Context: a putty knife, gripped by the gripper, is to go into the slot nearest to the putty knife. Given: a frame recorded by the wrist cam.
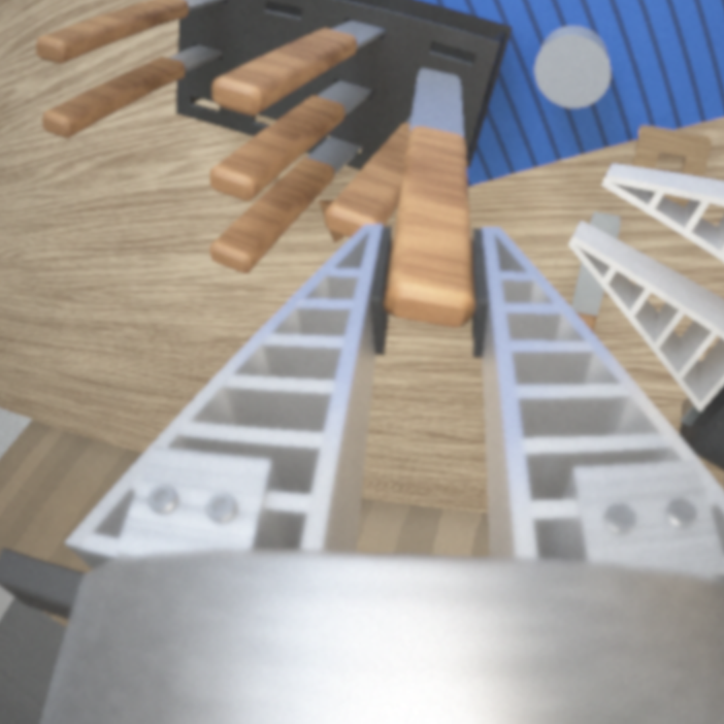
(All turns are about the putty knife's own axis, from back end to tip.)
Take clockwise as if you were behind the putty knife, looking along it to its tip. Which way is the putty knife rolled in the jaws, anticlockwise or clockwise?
clockwise
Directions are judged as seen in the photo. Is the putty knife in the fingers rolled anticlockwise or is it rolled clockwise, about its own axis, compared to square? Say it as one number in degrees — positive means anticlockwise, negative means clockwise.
-12
